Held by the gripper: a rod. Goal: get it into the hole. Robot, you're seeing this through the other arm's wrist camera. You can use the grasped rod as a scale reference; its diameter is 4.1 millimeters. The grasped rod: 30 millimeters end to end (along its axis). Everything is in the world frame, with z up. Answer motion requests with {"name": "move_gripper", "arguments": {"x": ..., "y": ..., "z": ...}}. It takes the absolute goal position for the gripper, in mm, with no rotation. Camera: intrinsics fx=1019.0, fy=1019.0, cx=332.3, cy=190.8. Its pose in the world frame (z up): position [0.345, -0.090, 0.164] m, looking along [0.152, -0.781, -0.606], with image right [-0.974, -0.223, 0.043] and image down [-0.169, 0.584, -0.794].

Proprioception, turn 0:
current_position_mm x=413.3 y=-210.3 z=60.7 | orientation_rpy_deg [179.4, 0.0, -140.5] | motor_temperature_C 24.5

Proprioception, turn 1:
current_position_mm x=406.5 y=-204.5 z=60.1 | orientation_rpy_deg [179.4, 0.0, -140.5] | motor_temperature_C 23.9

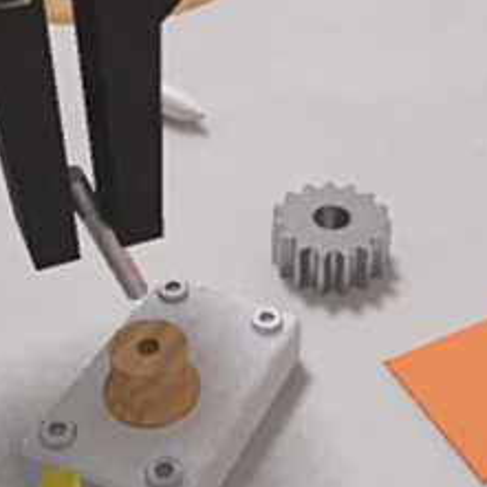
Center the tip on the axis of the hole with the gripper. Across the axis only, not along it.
{"name": "move_gripper", "arguments": {"x": 407.2, "y": -208.6, "z": 60.1}}

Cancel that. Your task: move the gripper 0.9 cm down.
{"name": "move_gripper", "arguments": {"x": 406.5, "y": -204.5, "z": 51.1}}
